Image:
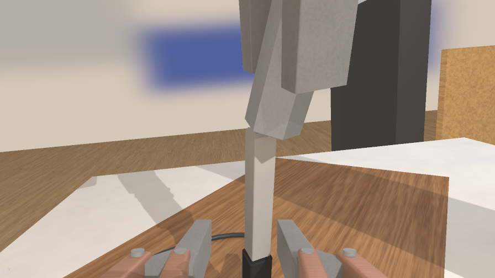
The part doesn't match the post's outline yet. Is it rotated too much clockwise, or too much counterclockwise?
It's rotated too much counterclockwise.
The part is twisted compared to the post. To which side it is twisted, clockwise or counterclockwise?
Counterclockwise
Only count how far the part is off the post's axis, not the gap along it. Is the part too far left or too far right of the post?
right
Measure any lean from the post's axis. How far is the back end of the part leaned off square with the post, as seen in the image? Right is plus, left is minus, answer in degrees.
12°
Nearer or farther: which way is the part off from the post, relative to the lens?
Nearer
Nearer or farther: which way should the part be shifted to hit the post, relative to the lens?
Farther
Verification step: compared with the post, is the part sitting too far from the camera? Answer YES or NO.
NO
